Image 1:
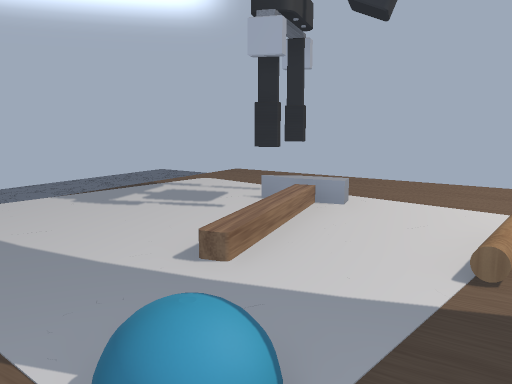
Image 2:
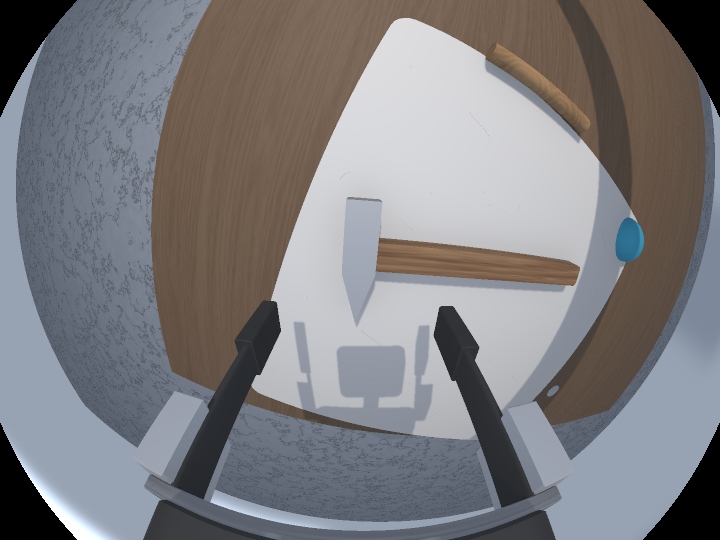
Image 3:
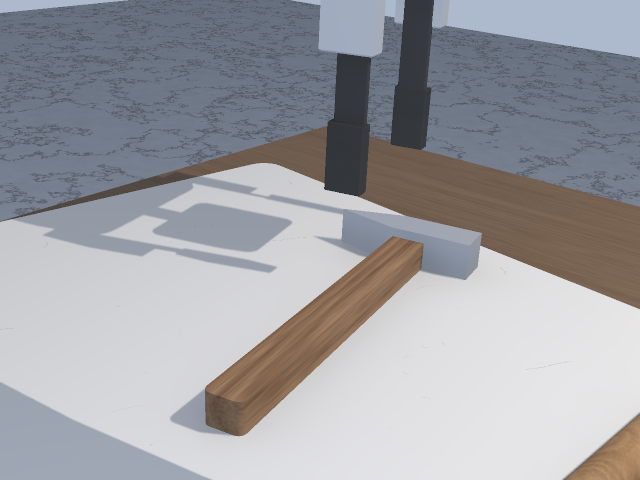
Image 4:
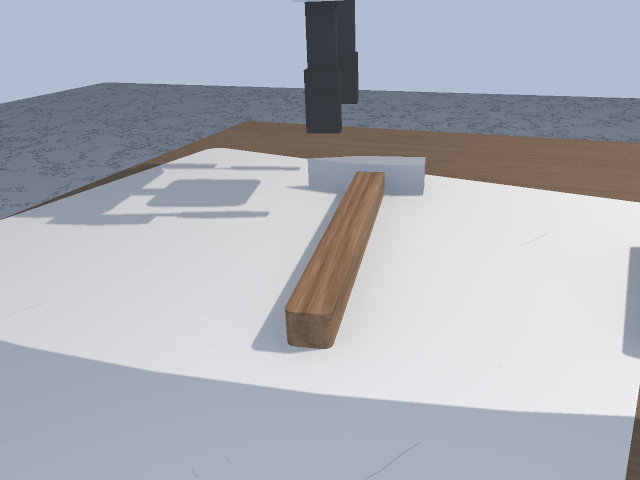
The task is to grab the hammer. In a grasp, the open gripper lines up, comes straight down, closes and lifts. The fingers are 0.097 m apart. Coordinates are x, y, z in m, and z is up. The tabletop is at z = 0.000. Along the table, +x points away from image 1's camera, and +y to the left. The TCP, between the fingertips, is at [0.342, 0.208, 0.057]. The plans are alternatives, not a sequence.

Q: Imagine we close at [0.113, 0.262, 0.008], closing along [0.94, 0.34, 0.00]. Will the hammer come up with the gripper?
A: No.

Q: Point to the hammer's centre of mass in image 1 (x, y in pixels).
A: [306, 191]

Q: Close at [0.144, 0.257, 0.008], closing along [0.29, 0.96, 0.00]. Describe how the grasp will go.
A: It swings in the fingers, since they grip too far from its center of mass.

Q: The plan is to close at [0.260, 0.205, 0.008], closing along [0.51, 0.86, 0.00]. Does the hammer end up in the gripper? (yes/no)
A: yes

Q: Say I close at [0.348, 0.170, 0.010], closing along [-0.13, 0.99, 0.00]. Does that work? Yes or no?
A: No

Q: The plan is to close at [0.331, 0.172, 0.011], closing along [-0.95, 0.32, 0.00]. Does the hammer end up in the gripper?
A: No
